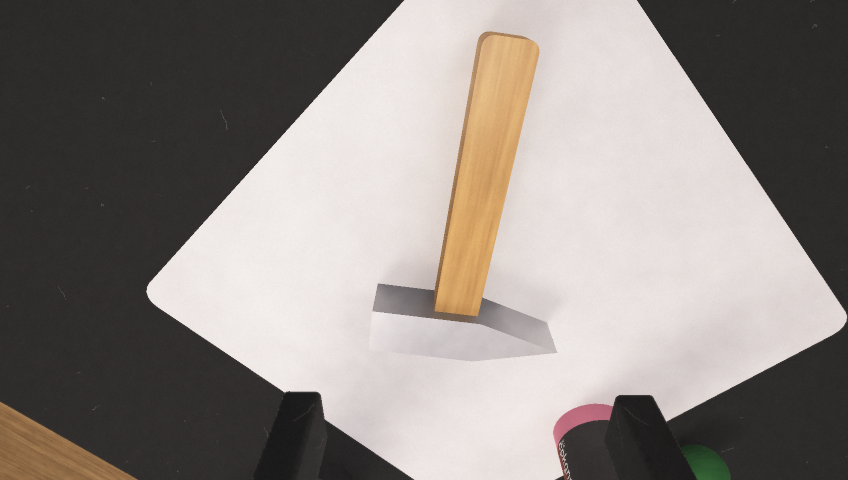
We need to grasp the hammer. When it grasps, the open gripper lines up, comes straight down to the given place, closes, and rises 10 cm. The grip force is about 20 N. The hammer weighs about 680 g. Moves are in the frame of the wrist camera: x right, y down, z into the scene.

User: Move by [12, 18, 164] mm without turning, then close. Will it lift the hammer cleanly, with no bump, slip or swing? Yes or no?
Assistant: No

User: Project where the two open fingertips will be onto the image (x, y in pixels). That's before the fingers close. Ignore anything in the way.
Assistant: [394, 349] and [528, 351]
